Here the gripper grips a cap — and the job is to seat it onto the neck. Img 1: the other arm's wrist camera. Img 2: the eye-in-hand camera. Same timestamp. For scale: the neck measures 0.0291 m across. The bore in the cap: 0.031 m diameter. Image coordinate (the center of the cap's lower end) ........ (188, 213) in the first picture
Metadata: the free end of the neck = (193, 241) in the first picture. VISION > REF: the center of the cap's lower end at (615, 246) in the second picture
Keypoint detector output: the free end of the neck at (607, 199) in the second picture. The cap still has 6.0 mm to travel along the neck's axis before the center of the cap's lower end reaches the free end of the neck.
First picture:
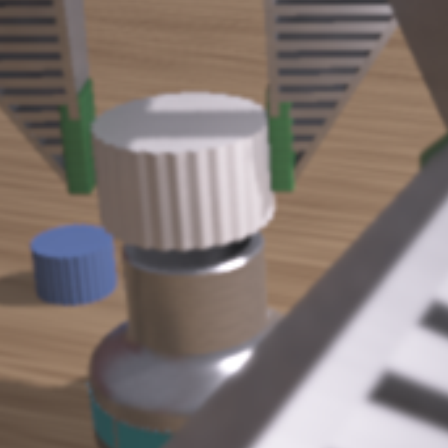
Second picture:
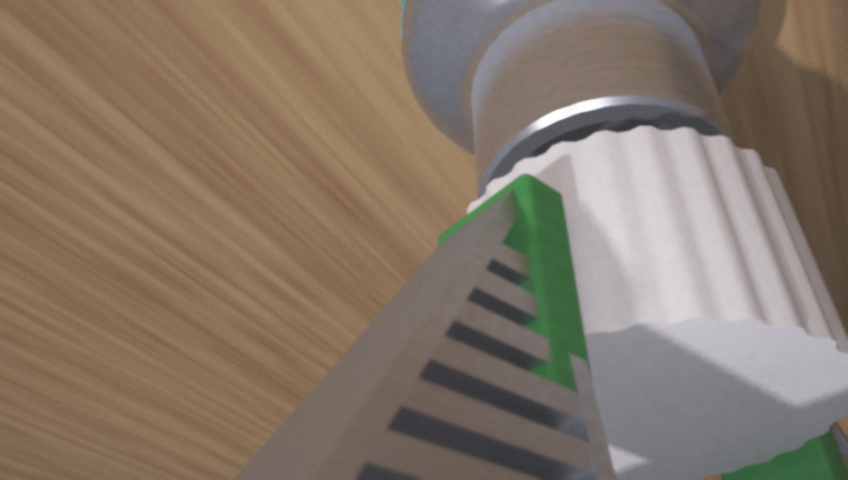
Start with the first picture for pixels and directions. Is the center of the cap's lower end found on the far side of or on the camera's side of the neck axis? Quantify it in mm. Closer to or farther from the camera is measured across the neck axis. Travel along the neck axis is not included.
Far side, 1 mm
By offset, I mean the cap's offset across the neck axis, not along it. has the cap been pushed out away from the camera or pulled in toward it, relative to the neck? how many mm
pushed out away from the camera, 1 mm
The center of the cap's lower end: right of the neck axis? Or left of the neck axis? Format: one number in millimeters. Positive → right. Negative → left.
-1
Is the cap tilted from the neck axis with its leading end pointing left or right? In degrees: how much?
Right, 0.1 degrees
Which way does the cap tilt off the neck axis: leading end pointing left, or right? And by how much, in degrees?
Right, 0.1 degrees
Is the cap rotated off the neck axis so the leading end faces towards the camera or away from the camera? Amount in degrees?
Away, 0.2 degrees
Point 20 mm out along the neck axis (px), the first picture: (186, 150)
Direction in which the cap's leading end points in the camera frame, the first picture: [-0.01, 0.92, 0.38]
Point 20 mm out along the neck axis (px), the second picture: (640, 356)
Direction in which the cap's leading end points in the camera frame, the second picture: [-0.01, -0.79, 0.62]
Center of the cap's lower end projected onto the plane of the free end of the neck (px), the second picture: (606, 204)
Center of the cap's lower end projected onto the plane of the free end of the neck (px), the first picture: (190, 239)
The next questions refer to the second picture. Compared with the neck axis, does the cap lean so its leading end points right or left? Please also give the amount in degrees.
Left, 0.2 degrees
